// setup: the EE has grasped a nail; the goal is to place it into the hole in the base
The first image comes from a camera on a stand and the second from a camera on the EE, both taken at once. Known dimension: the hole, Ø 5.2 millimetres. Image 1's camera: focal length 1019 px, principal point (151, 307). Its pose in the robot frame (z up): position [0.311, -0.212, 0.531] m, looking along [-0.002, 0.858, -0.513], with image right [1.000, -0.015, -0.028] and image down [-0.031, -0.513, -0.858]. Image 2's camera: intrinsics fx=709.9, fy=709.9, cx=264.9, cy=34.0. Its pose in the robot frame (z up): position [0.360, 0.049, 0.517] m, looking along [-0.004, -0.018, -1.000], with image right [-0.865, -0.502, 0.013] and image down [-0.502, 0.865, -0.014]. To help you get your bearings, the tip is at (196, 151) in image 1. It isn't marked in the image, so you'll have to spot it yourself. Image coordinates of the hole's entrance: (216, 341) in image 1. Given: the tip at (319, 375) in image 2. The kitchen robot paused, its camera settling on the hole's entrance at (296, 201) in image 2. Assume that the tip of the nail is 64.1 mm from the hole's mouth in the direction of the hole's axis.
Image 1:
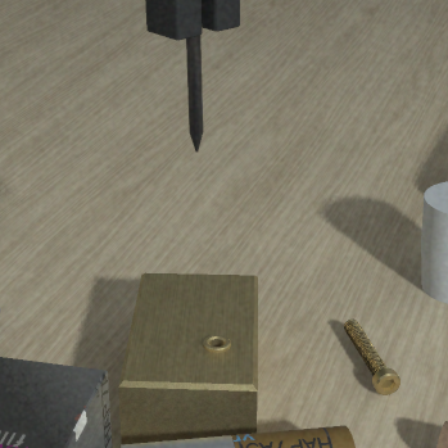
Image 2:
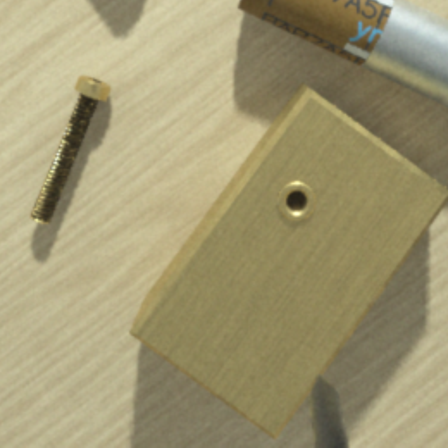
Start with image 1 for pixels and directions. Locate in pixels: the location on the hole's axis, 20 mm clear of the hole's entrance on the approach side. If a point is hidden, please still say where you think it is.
(217, 290)

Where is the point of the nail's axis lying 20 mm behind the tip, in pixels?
(195, 89)

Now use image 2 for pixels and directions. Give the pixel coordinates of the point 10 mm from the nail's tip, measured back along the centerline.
(326, 412)

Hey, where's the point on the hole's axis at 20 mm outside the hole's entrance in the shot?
(302, 222)

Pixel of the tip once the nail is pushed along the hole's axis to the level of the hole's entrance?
(295, 251)

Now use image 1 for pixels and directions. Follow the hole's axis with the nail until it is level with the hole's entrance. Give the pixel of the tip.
(197, 325)

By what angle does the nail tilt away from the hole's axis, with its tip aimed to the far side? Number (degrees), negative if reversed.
-2

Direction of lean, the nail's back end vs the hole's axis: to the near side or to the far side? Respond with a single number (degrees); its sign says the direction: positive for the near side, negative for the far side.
-2

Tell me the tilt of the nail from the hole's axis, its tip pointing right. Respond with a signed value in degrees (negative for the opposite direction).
1

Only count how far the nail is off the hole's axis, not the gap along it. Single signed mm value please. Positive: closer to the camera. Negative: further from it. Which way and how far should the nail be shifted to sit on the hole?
10.1

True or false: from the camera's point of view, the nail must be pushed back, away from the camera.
False

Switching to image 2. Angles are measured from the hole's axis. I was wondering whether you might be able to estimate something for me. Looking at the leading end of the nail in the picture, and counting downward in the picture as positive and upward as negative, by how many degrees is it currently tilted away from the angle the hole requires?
-2°
